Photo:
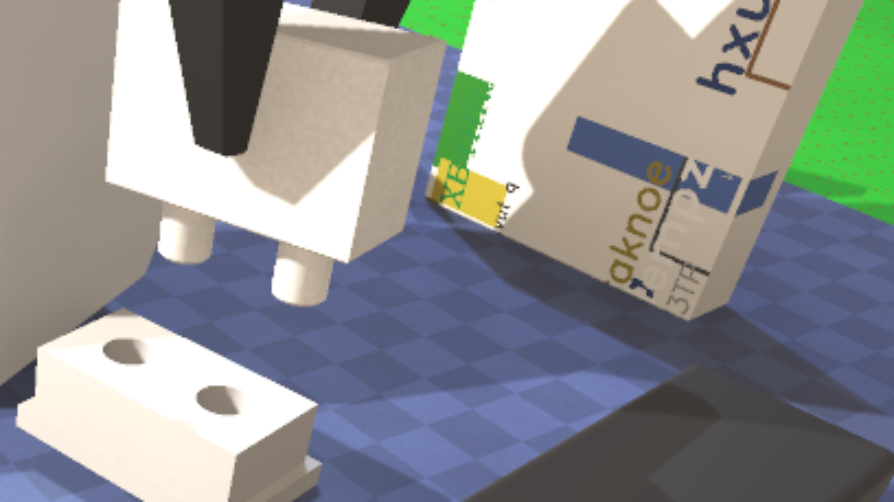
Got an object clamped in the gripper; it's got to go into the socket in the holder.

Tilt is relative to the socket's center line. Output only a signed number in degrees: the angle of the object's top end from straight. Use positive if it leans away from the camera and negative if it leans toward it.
2.3
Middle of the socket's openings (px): (175, 375)
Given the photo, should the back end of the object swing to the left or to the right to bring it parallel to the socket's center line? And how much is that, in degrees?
0.6° right
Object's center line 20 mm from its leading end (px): (261, 134)
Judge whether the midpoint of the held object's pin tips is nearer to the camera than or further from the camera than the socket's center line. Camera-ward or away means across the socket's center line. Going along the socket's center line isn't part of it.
Nearer
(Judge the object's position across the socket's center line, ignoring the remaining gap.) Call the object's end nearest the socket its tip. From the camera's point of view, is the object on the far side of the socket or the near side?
The near side
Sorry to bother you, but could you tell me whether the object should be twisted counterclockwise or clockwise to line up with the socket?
Clockwise
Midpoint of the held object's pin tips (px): (239, 275)
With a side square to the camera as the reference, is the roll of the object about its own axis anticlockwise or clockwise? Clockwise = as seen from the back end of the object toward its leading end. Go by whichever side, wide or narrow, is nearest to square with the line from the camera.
Clockwise
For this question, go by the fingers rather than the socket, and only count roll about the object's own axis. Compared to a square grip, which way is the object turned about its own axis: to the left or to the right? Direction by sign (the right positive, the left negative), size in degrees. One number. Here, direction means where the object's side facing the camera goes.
+9.5
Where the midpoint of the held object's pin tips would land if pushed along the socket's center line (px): (219, 397)
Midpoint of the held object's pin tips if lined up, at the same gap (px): (191, 254)
